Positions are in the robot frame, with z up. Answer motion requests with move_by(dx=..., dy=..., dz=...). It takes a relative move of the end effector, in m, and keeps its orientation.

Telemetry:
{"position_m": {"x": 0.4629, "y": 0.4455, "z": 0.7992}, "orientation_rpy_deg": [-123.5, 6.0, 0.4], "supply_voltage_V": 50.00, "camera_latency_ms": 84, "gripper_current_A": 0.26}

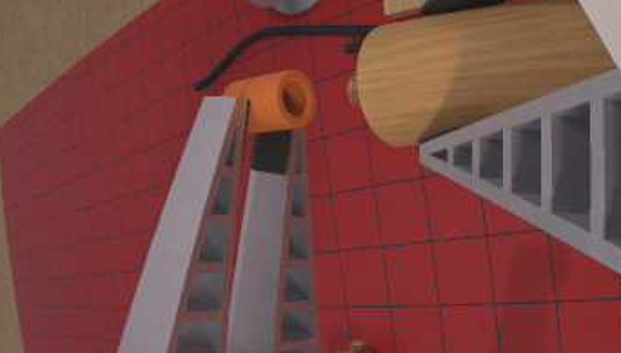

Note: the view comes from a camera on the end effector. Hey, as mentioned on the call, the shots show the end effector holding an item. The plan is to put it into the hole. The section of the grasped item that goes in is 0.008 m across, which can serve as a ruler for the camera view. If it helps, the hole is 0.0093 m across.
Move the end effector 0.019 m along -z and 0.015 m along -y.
move_by(dx=0.0000, dy=-0.0150, dz=-0.0190)
